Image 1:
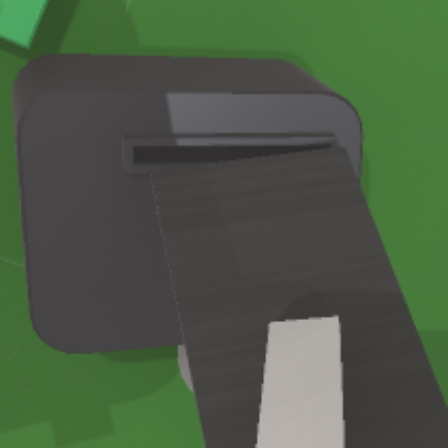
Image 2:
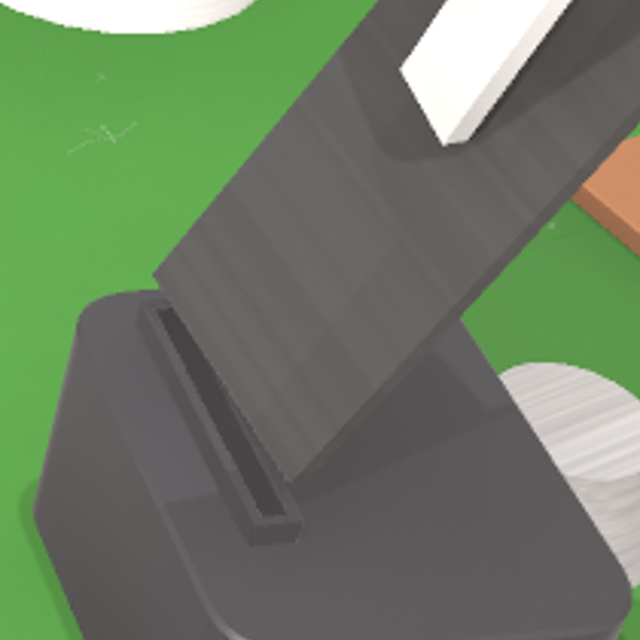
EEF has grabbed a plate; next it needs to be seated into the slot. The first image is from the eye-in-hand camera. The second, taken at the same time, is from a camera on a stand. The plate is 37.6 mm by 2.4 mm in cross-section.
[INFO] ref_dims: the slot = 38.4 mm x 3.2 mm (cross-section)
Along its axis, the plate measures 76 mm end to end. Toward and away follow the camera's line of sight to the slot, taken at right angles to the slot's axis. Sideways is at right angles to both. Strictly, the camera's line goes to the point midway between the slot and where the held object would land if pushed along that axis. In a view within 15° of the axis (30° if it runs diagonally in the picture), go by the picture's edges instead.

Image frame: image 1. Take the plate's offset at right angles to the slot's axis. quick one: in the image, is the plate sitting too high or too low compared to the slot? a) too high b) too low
b
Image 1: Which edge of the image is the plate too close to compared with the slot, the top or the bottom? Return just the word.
bottom
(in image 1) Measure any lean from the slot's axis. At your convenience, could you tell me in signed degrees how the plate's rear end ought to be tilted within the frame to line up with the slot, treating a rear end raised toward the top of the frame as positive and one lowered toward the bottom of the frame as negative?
+25°
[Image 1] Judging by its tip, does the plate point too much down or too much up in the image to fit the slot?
up
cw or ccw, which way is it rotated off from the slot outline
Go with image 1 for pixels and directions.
ccw
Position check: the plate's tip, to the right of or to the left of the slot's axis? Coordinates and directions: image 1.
Right
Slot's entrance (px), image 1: [237, 154]
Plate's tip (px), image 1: [250, 162]
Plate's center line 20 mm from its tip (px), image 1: [272, 235]
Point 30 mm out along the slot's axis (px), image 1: [275, 201]
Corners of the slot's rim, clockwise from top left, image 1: [134, 147], [331, 145], [330, 160], [134, 164]
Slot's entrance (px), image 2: [218, 405]
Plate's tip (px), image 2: [223, 377]
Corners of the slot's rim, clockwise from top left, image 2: [155, 307], [178, 305], [287, 512], [262, 514]
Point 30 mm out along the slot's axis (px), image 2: [272, 224]
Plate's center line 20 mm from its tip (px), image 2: [321, 265]
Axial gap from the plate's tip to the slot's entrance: 3.0 mm
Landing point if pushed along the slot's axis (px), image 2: [218, 394]
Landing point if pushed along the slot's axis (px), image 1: [246, 158]
